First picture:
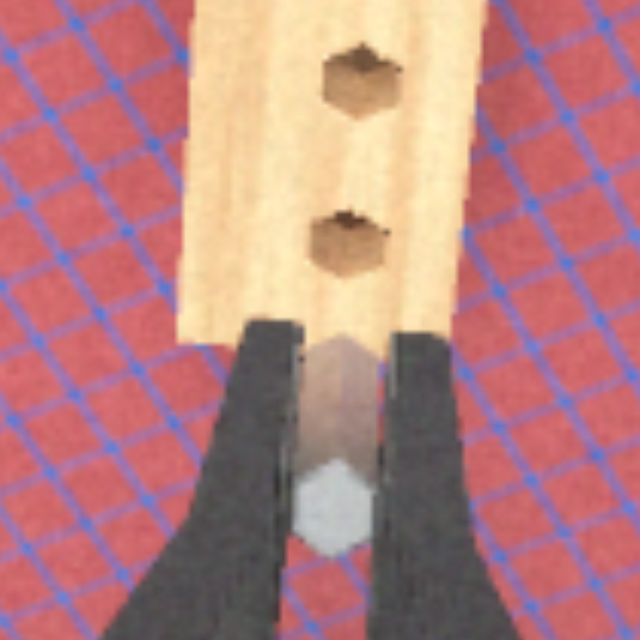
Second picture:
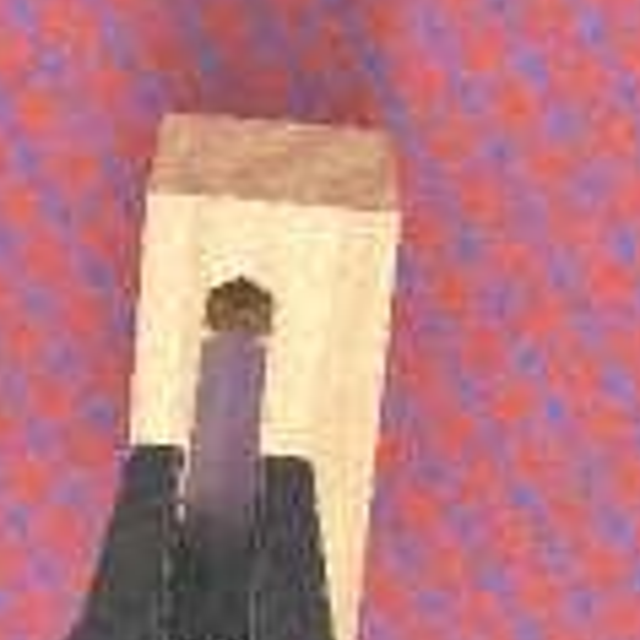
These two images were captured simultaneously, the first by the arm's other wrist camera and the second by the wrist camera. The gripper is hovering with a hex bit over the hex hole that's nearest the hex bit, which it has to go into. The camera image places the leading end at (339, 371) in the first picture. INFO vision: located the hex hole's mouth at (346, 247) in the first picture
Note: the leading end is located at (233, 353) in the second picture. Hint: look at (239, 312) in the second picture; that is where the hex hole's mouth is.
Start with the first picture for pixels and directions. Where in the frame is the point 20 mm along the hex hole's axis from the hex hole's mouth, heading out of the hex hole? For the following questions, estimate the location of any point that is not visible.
(335, 370)
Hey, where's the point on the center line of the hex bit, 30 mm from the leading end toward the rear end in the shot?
(334, 478)
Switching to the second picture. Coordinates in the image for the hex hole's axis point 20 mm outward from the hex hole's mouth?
(233, 396)
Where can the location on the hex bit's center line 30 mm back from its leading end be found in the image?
(209, 600)
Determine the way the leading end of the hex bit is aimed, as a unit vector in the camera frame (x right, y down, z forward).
[0.09, -0.57, 0.82]
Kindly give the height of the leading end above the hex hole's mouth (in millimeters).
16.2 mm
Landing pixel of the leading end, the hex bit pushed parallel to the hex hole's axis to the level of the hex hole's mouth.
(238, 287)
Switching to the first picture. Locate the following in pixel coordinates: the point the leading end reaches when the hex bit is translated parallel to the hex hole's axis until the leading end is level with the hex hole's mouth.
(347, 271)
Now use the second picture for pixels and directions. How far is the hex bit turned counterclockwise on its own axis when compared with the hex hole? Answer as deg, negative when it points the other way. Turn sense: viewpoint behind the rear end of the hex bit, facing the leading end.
0
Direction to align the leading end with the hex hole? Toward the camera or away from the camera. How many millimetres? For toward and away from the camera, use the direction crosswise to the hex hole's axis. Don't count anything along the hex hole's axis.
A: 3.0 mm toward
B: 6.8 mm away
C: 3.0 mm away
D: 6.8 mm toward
C
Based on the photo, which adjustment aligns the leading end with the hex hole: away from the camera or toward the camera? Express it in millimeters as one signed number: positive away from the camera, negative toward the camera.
3.0
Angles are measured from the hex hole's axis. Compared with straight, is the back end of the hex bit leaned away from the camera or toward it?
Away from the camera
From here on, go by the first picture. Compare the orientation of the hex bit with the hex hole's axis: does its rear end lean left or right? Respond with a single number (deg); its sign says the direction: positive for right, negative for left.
1
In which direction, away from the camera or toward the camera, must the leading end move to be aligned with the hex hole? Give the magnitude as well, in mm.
Toward, 3.0 mm
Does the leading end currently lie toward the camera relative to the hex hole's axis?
No
